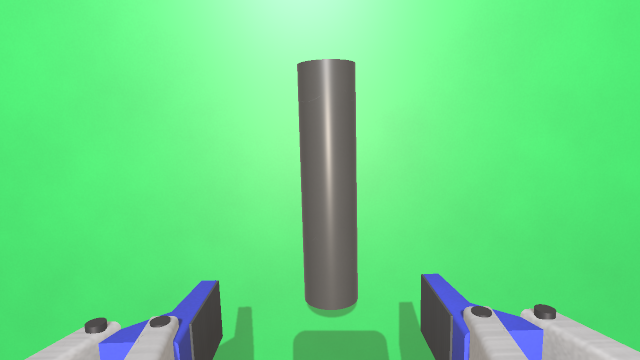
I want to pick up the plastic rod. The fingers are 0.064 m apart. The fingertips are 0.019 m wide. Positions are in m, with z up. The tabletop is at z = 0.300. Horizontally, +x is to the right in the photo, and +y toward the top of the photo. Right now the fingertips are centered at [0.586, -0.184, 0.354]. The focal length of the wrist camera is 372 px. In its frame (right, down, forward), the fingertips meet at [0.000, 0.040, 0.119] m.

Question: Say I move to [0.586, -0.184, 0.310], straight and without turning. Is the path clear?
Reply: Yes.
